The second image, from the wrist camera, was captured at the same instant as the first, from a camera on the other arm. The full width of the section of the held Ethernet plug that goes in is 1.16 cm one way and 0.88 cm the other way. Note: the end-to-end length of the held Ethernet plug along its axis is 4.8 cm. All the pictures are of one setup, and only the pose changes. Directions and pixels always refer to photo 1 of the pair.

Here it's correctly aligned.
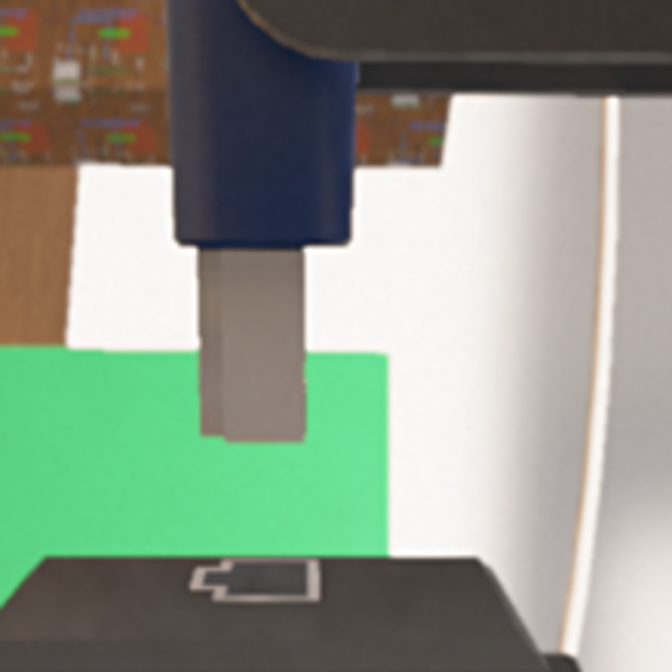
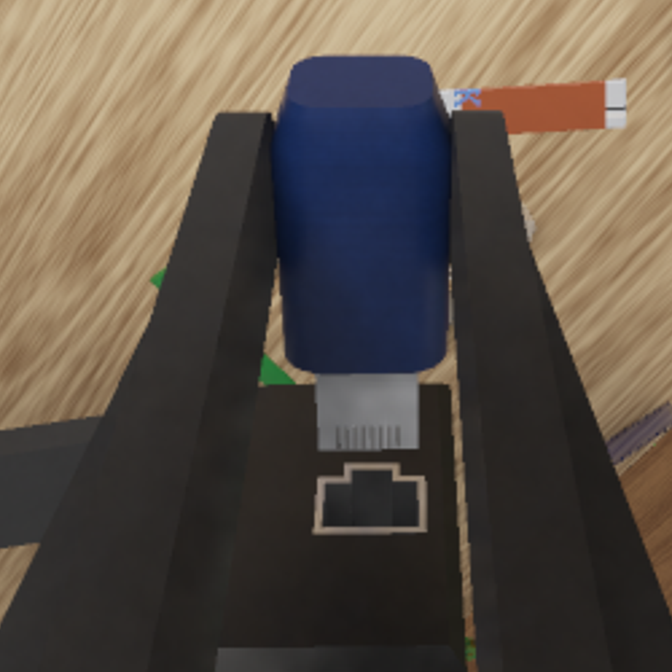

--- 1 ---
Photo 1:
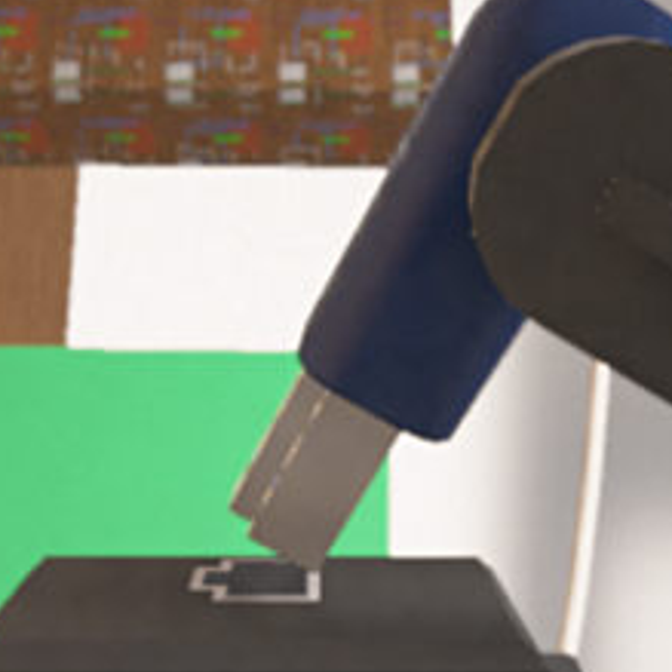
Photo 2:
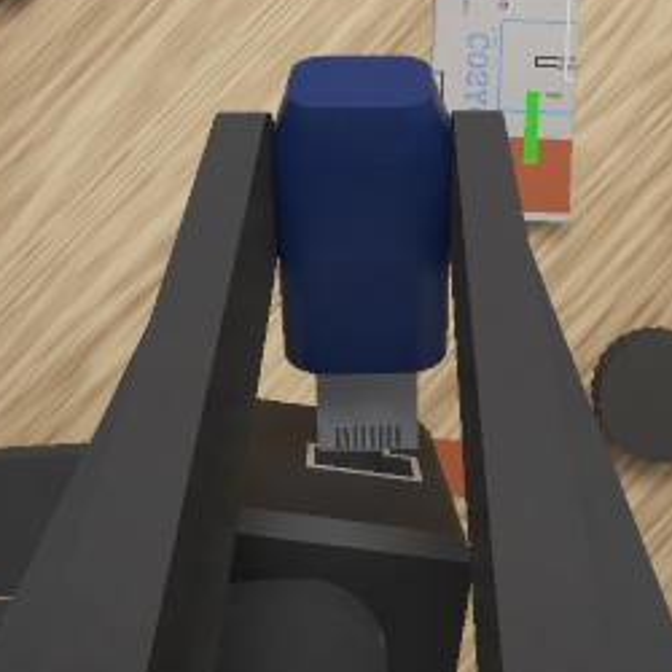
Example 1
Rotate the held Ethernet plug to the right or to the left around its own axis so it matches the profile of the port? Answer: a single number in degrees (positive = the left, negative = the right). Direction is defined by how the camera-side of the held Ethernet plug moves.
-2

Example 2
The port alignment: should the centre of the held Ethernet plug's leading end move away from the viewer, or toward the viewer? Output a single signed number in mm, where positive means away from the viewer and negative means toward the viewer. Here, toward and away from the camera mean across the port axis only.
0.1

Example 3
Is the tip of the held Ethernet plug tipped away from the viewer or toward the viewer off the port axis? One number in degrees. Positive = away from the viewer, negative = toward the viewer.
13
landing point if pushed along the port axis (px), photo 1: (286, 579)
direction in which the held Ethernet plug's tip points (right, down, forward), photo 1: [-0.48, 0.75, 0.45]
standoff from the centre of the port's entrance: 4.3 mm
